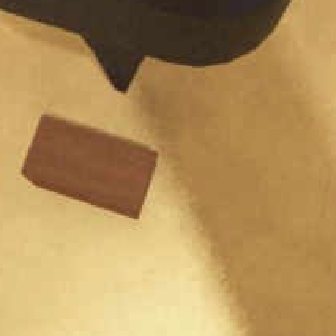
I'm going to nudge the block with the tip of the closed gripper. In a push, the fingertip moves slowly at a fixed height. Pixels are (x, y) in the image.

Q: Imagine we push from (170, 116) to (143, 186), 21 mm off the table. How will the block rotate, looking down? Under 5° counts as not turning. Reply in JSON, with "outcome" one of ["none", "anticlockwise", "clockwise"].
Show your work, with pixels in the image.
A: In the image, it goes mostly down.
The center of mass is at (92, 170).
The push's line passes right of the center of mass.
Pushing down, right of the center of mass, turns it clockwise.
Answer: {"outcome": "clockwise"}
